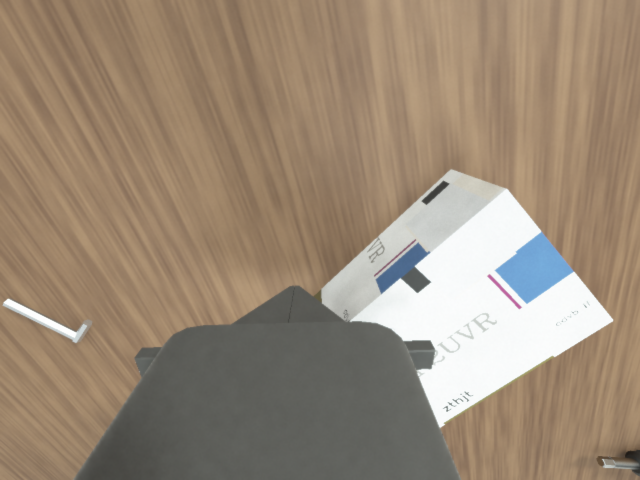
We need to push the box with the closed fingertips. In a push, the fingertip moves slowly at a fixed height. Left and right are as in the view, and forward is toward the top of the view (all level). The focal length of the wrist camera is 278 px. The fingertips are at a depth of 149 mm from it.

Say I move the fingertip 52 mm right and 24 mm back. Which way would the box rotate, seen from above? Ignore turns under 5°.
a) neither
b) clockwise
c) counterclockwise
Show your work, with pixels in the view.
The push goes from (295, 289) to (387, 324).
In the view, it goes mostly right.
The center of mass is at (437, 309). Projected to the push's height, it's at (442, 318).
The push's line passes below the center of mass.
Pushing right, below the center of mass, turns it counterclockwise.
Answer: c
